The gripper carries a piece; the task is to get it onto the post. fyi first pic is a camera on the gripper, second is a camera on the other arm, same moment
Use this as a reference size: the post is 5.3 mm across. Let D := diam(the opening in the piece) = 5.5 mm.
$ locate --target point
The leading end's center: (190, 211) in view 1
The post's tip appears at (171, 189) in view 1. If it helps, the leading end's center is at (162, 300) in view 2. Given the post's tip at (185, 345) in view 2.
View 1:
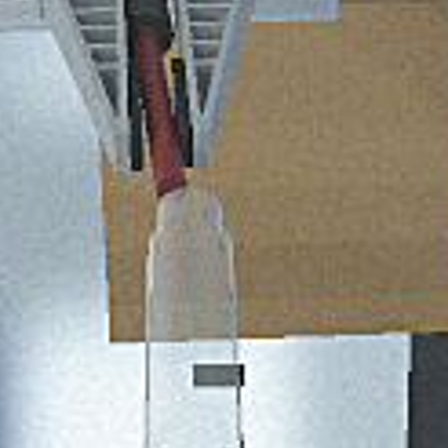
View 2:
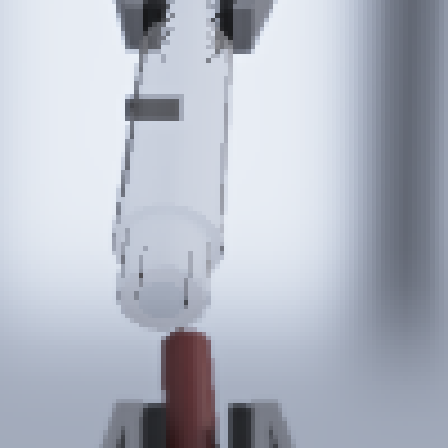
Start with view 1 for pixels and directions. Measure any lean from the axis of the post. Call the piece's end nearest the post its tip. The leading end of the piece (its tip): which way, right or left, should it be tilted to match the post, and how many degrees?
Left, 6.2°
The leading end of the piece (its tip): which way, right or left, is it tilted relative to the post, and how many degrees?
Right, 6.2°
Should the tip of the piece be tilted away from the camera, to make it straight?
Yes
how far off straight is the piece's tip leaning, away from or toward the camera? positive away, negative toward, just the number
-3.0°
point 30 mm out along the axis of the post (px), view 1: (192, 305)
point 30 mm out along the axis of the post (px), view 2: (174, 158)
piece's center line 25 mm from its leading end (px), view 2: (175, 160)
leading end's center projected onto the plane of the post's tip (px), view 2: (164, 346)
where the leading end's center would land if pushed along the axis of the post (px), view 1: (185, 188)
